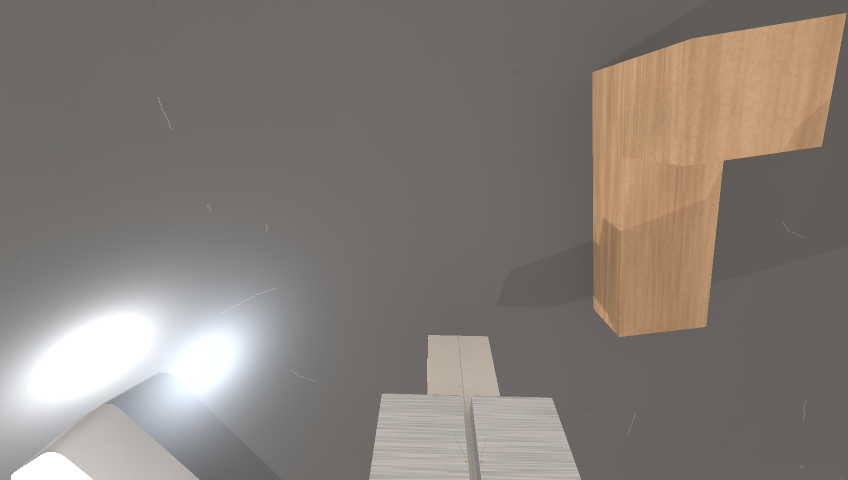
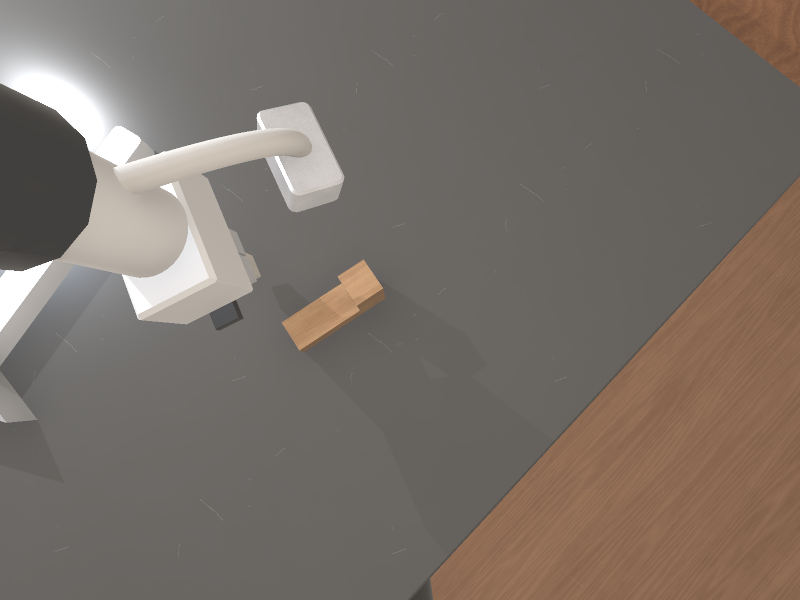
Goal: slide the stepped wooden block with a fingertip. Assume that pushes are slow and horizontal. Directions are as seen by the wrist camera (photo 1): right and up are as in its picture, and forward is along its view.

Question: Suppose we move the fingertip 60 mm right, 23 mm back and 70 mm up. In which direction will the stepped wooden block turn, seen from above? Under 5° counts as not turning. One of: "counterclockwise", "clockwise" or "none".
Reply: clockwise

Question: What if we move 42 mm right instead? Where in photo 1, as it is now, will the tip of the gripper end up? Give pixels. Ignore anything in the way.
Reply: [587, 346]
